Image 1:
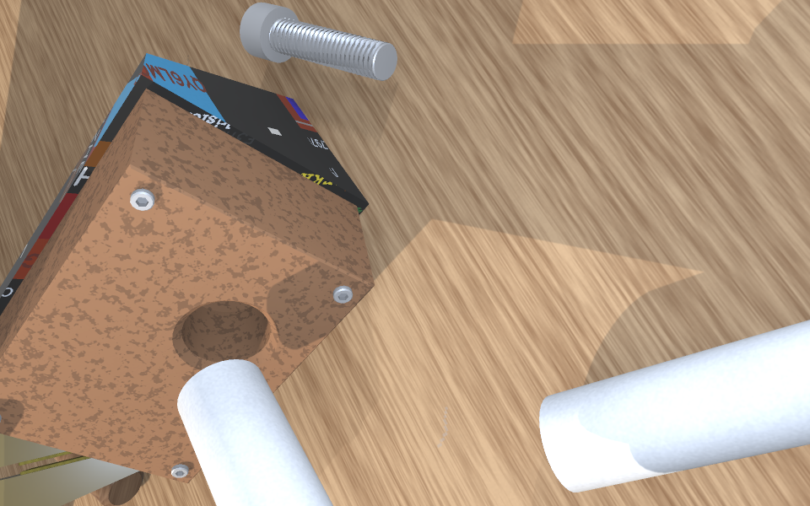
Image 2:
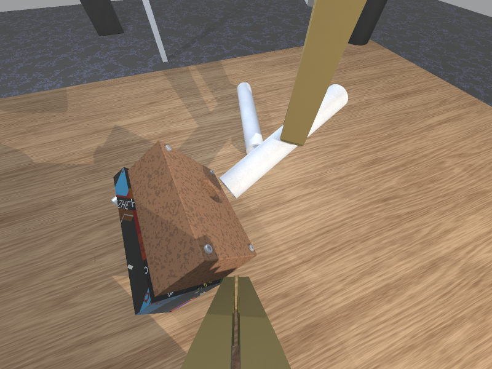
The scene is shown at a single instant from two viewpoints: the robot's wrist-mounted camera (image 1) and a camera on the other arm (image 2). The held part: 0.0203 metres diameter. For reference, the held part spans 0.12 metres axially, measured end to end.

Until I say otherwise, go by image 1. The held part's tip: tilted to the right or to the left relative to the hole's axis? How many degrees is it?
Left, 19 deg
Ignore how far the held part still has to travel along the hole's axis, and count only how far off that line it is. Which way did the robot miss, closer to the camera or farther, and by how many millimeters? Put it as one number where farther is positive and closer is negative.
+6.6 mm
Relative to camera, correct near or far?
Near
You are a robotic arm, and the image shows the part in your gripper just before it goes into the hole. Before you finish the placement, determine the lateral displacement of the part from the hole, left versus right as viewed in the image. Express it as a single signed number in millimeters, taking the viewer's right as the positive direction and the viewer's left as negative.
-1.0 mm
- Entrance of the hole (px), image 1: (226, 338)
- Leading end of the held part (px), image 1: (221, 392)
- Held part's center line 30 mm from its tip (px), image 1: (269, 494)
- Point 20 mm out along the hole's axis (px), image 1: (225, 404)
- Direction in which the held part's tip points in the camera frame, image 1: [-0.50, -0.56, 0.66]
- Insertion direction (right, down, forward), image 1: [-0.18, -0.62, 0.76]
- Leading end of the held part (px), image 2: (227, 188)
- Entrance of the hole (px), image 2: (212, 190)
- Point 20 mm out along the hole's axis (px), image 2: (231, 174)
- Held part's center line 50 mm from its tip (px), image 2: (276, 147)
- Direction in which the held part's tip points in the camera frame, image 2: [-0.75, 0.64, -0.13]
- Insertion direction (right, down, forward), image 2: [-0.77, 0.61, 0.21]
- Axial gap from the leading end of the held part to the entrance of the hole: 10.9 mm
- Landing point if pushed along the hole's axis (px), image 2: (217, 197)
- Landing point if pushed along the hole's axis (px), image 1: (222, 358)
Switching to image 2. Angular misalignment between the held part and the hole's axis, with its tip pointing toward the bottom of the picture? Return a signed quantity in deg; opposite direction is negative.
1
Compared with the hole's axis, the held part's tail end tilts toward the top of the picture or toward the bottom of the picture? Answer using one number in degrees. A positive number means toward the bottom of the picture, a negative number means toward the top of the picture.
-1
